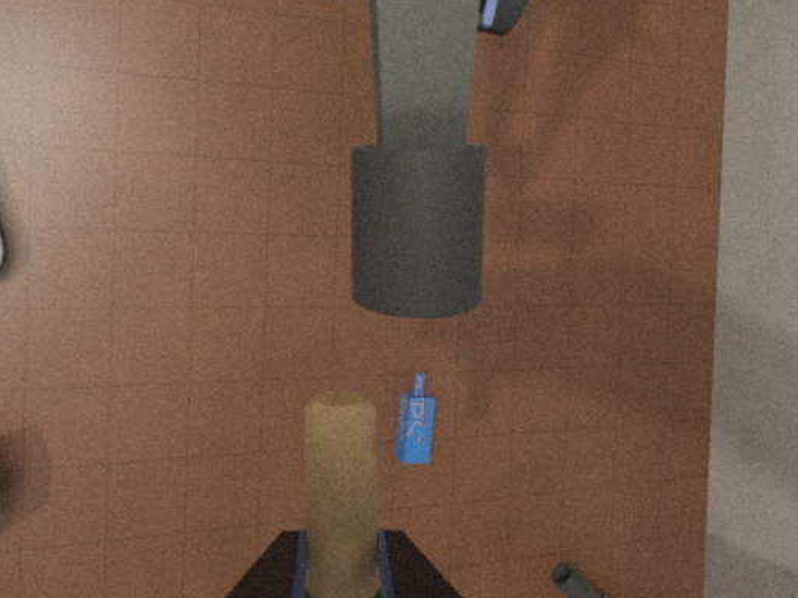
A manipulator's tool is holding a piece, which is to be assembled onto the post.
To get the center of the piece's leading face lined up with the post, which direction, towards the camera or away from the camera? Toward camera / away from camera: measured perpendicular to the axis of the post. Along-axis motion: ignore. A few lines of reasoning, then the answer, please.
Leading end at [415, 298], post at [339, 398]
Gap along the axis ≈ 19.4 mm
Pushed straight on, it lands at [416, 452]
Its miss has a component of 52.9 px towards the camera
Scale that way ≈ 2.38 px/mm
Offset = 52.9 / 2.38 = 22.2 mm
=> away

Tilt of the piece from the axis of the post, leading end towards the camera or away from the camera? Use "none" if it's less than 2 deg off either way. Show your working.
If it were straight, the piece would be seen about 81° from end-on
It's seen about 74° from end-on
Its rear end leans 81 - 74 = 7° towards the camera, so its leading end points away from the camera
=> away

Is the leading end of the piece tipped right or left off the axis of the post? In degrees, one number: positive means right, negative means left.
-1
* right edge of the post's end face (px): [365, 398]
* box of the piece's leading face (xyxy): [351, 282, 481, 318]
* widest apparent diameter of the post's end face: 52 px
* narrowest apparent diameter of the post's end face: 16 px
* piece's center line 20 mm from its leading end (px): [418, 135]
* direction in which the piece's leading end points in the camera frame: [0.01, 0.98, 0.19]
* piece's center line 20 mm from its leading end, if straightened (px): [414, 136]
